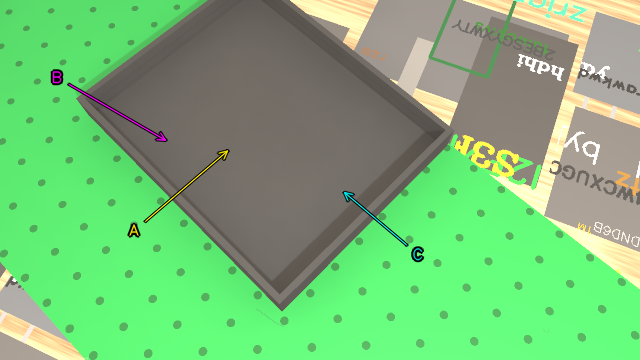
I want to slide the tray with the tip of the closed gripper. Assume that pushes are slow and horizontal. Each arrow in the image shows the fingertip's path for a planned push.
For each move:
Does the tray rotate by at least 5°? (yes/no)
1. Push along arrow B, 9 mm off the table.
yes
